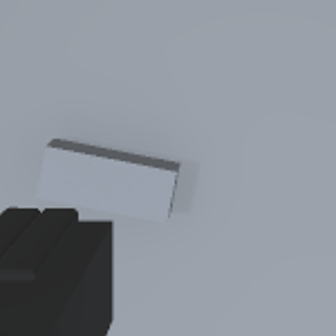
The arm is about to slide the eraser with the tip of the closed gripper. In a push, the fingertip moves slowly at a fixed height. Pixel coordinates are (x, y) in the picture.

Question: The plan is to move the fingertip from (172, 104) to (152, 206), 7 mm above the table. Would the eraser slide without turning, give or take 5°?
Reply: No.
